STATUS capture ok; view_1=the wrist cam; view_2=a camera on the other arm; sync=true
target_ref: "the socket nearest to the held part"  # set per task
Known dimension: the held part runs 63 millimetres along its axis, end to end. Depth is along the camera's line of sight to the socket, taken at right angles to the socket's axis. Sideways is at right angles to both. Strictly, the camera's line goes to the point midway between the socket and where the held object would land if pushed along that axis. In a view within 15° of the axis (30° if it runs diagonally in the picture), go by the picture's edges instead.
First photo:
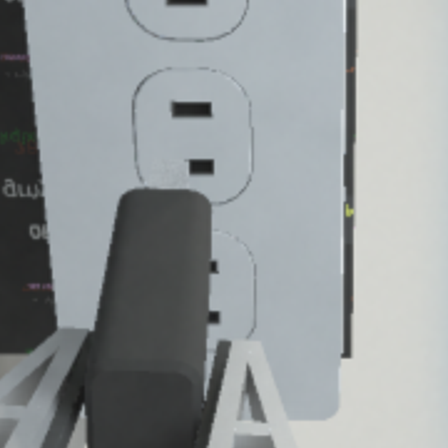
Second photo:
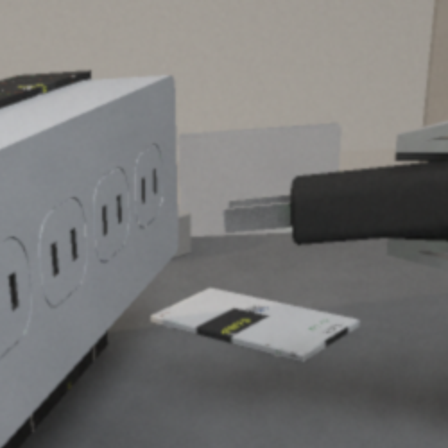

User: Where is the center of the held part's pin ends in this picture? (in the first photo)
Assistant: (171, 192)
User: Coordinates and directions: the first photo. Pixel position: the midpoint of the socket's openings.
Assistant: (192, 138)
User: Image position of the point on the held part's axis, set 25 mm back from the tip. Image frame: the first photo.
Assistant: (162, 270)
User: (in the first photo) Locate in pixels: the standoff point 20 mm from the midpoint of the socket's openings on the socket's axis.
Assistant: (179, 176)
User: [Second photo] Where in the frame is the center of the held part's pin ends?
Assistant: (226, 216)
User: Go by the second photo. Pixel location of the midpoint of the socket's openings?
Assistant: (112, 214)
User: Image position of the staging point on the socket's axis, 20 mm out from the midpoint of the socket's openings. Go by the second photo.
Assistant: (180, 215)
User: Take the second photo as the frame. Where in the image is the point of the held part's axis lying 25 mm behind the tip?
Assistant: (325, 207)
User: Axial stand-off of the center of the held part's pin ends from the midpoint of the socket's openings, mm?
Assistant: 33 mm
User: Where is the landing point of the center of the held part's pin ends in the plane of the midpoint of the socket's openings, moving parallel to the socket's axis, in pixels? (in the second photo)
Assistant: (109, 214)
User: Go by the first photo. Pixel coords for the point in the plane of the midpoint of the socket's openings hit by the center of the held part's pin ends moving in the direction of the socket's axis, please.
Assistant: (195, 128)
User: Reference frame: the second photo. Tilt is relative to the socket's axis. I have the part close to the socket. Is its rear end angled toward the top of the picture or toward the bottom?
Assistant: Top
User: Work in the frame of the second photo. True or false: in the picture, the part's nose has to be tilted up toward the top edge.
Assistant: True
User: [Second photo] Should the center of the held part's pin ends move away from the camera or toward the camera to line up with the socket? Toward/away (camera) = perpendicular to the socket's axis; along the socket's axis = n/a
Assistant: Away
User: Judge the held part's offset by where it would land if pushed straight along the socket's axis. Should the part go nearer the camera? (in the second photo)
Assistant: No
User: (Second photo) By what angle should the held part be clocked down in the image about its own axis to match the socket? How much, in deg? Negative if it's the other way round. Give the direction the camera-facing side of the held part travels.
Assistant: 3.9
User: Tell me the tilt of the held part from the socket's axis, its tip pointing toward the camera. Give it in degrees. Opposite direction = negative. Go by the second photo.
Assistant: 5.4
